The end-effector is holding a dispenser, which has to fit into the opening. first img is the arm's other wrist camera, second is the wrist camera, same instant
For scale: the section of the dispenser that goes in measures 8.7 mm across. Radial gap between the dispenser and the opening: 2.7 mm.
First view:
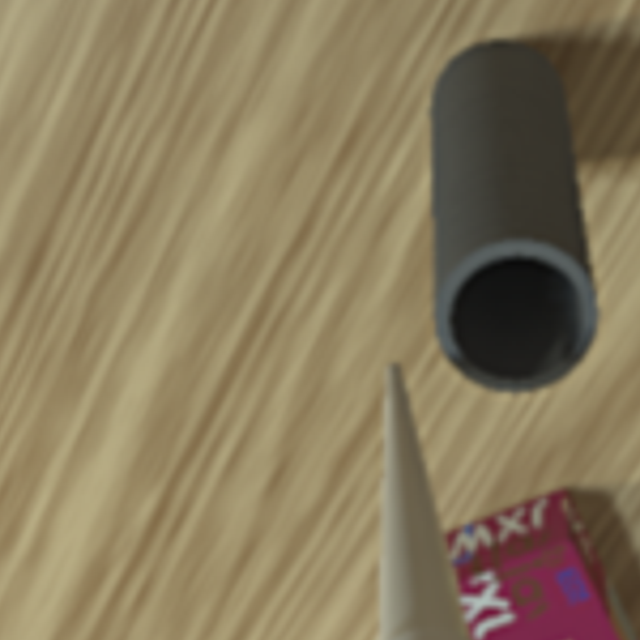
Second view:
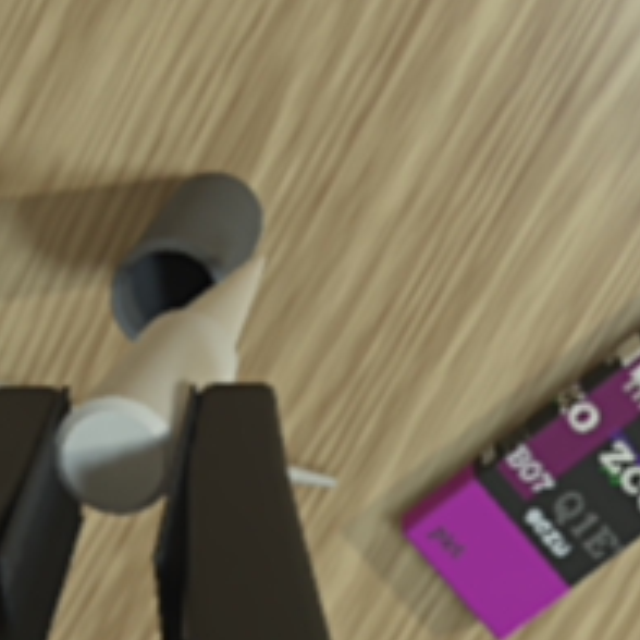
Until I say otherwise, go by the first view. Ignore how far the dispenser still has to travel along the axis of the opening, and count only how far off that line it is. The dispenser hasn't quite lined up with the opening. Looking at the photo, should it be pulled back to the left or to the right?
It should be pulled back to the right.
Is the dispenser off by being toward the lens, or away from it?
Away from the lens, 5.1 mm.
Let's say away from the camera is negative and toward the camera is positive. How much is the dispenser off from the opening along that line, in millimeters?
-5.1 mm
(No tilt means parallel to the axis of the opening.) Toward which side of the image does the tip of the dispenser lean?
Left
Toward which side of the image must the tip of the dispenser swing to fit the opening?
Right
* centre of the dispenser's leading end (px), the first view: (394, 369)
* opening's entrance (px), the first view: (516, 319)
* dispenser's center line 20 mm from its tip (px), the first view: (405, 468)
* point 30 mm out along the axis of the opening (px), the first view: (529, 464)
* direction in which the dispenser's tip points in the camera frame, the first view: [-0.07, -0.65, 0.76]
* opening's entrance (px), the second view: (169, 298)
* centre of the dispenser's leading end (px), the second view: (259, 260)
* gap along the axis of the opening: 0.2 mm
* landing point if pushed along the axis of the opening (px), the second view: (259, 259)
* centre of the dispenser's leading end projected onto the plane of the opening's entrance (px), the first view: (394, 369)
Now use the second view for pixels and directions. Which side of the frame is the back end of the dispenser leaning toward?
Left
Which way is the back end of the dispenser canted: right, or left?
It's canted left.
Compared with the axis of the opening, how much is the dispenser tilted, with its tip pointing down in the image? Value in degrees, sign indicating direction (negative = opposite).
1
